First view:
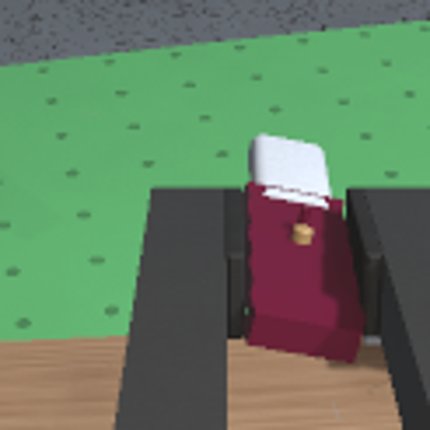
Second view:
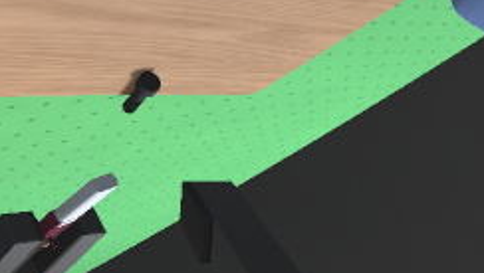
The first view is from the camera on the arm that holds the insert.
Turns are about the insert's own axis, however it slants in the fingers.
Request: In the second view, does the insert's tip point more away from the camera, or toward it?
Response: Toward

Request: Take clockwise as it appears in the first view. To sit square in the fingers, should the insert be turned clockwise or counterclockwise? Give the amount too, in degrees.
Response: 12° counterclockwise
